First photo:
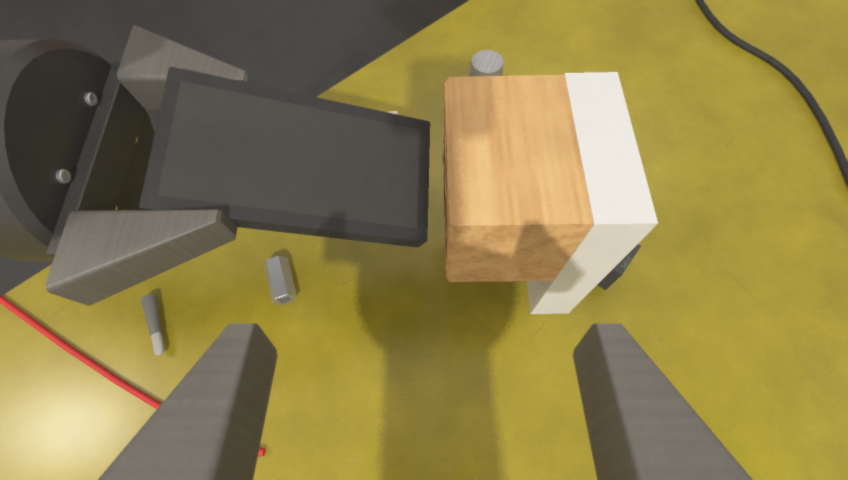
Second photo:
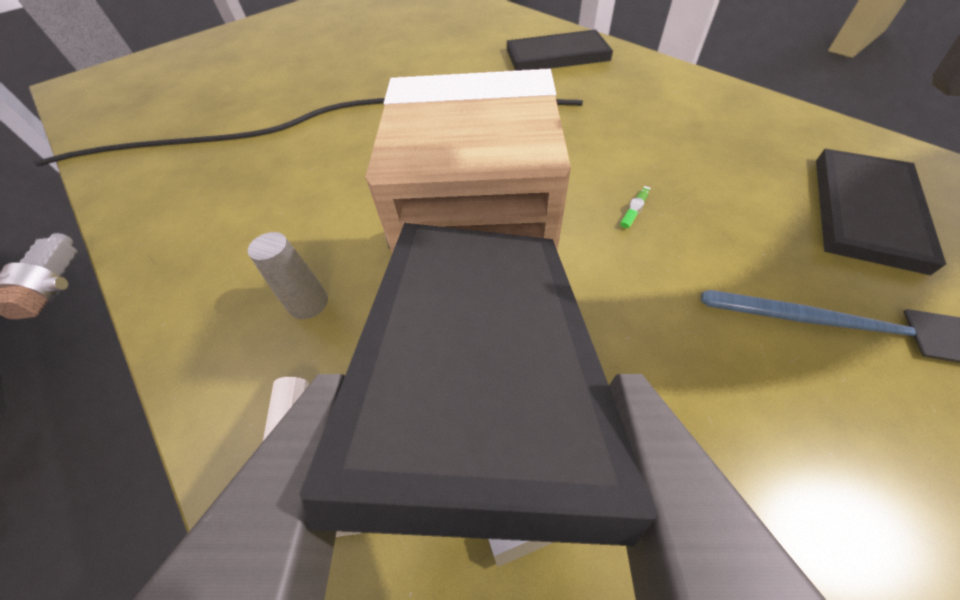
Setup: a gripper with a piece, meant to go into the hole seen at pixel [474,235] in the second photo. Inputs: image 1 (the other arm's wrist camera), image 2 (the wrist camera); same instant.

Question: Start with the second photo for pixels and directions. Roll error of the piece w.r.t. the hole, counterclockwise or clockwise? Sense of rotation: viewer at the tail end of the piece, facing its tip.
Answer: Clockwise
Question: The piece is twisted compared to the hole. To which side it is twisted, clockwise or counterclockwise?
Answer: Clockwise
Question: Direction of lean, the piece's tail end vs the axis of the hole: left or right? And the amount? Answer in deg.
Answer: 0°
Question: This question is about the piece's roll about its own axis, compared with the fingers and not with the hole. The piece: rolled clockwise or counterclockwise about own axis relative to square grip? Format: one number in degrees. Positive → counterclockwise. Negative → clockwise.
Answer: -7
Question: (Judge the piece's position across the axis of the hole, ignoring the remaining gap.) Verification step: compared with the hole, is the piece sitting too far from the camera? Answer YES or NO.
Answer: NO
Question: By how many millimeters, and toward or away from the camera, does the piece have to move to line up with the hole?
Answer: 5 mm away from the camera.
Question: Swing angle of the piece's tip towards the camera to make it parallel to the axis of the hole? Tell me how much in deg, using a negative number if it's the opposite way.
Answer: 21
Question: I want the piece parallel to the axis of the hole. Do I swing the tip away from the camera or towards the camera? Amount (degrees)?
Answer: 21° towards
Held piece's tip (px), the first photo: [425, 183]
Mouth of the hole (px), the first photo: [445, 186]
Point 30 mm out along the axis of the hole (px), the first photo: [380, 187]
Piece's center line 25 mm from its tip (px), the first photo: [370, 174]
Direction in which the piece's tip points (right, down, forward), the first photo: [0.94, 0.11, 0.31]
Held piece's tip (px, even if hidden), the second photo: [477, 242]
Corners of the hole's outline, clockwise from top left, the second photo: [401, 227], [545, 222], [543, 242], [407, 247]
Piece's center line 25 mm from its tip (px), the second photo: [478, 275]
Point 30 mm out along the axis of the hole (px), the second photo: [473, 293]
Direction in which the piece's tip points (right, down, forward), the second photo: [-0.01, -0.56, 0.83]
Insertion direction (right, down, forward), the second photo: [0.00, -0.81, 0.58]
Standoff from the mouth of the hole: 9 mm
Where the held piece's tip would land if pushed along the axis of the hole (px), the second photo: [477, 226]
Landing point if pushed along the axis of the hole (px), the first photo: [445, 183]
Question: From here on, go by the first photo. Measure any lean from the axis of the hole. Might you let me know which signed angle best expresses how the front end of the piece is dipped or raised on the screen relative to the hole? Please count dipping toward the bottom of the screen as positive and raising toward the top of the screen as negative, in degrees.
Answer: +10°
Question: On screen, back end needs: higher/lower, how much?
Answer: Lower, 10°
